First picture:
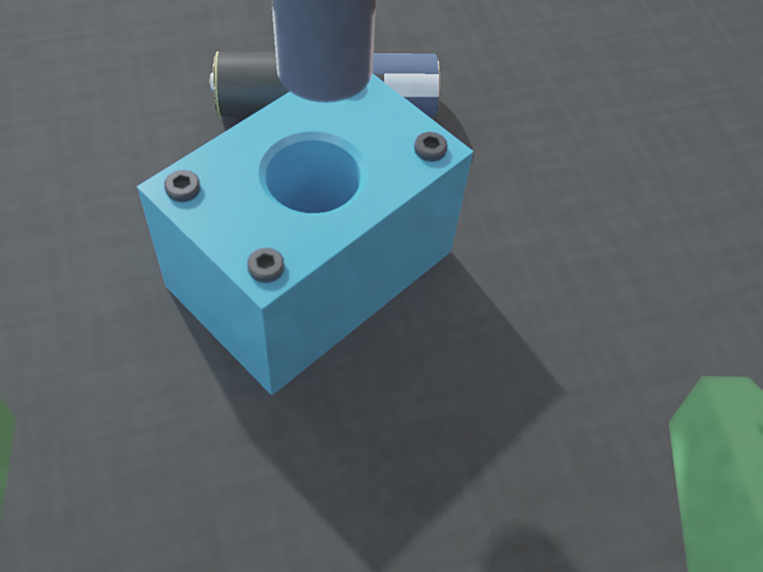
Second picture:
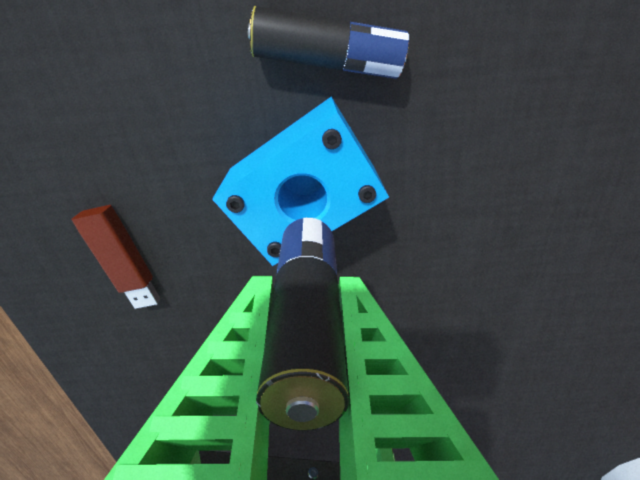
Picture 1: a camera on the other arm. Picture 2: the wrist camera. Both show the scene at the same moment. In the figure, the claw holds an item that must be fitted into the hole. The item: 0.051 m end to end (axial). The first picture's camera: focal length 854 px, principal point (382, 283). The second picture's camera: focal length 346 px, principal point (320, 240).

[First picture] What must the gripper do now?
Move the item 2.1 mm left and 0.9 mm away from the camera. Then guide it straight in.
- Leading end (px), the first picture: (325, 70)
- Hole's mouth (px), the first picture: (313, 171)
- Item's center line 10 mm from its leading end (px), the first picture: (324, 16)
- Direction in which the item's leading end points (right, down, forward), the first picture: [-0.04, 0.54, 0.84]
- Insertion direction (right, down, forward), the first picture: [-0.06, 0.54, 0.84]
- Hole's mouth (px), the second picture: (302, 200)
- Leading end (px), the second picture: (308, 240)
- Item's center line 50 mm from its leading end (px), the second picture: (302, 405)
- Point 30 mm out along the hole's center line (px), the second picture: (300, 247)
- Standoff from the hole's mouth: 24.5 mm
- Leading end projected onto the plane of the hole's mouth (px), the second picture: (308, 203)
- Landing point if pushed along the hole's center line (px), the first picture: (324, 175)
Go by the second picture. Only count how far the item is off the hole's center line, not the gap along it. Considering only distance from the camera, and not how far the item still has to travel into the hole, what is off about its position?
It is too far from the camera
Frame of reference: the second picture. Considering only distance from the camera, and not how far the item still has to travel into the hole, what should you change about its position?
Move it closer to the camera
